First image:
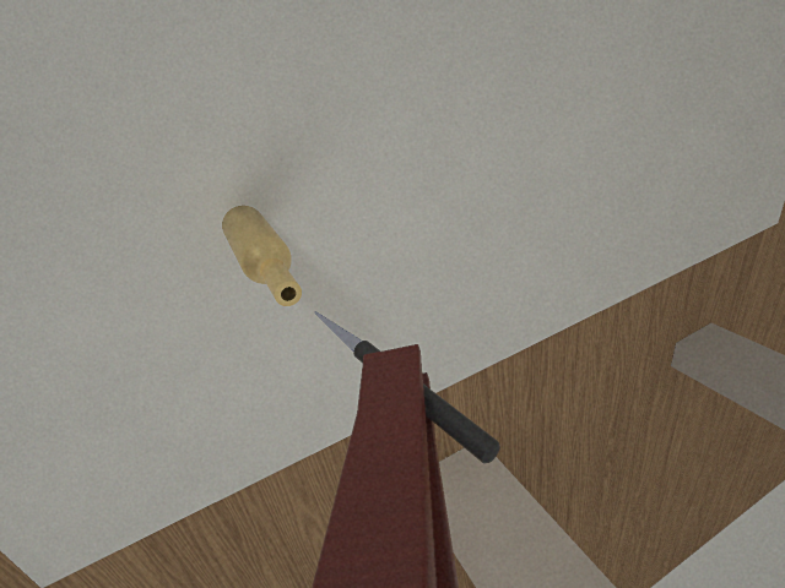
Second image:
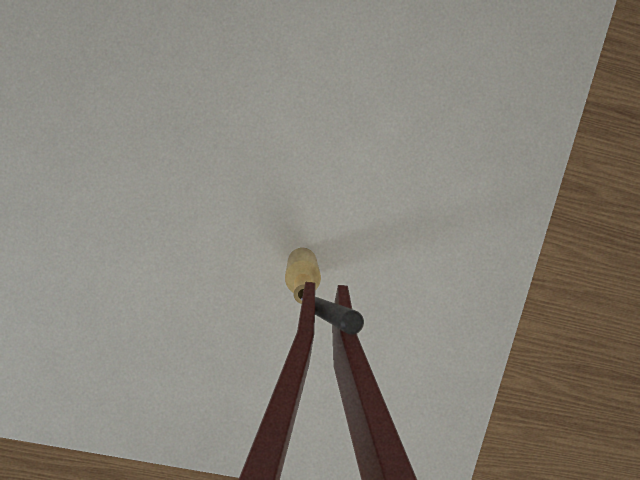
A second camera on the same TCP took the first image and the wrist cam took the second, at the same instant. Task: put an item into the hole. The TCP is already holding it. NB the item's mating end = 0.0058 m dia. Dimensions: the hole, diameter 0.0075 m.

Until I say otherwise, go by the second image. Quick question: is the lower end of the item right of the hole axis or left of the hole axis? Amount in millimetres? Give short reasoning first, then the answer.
Leading end at (301, 299), hole at (303, 294)
Gap along the axis ≈ 29.2 mm
Pushed straight in, it lands at (301, 286)
Its miss has a component of 1.9 px left
Scale that way ≈ 1.53 px/mm
Offset = 1.9 / 1.53 = 1.2 mm
Final answer: left, 1.2 mm
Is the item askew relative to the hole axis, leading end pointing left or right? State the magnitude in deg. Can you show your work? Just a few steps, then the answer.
Leading end at (301, 299)
50 mm back along its center line: (321, 308)
If it were straight, that would be at (302, 331)
The difference has a component of 19.0 px right
At about 2.27 px/mm, that's 19.0 / 2.27 = 8.4 mm
Its tail end leans asin(8.4 / 50) = 10° that way, so its leading end points left
Final answer: left, 10°
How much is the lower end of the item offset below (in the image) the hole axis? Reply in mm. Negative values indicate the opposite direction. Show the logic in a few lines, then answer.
Leading end at (301, 299), hole at (303, 294)
Gap along the axis ≈ 29.2 mm
Pushed straight in, it lands at (301, 286)
Its miss has a component of 8.0 px up in the image
Scale that way ≈ 1.49 px/mm
Offset = 8.0 / 1.49 = 5.4 mm
Final answer: -5.4
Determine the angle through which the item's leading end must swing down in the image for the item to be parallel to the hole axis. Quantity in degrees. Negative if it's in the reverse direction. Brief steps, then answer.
Leading end at (301, 299)
50 mm back along its center line: (321, 308)
If it were straight, that would be at (302, 331)
The difference has a component of 21.4 px up in the image
At about 2.19 px/mm, that's 21.4 / 2.19 = 9.8 mm
Its tail end leans asin(9.8 / 50) = 11° that way, so its leading end points down in the image
Final answer: -11
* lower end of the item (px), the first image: (315, 312)
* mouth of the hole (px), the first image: (288, 294)
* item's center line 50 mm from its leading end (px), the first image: (391, 373)
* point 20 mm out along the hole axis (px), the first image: (300, 312)
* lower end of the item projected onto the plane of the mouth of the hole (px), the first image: (296, 286)
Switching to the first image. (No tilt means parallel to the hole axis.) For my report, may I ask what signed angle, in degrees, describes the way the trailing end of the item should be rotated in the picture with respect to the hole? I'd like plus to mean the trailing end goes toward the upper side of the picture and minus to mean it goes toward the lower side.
+4°
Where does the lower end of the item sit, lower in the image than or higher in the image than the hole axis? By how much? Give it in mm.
higher, 3.3 mm
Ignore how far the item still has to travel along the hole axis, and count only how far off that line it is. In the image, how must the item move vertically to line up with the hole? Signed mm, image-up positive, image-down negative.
-3.3 mm
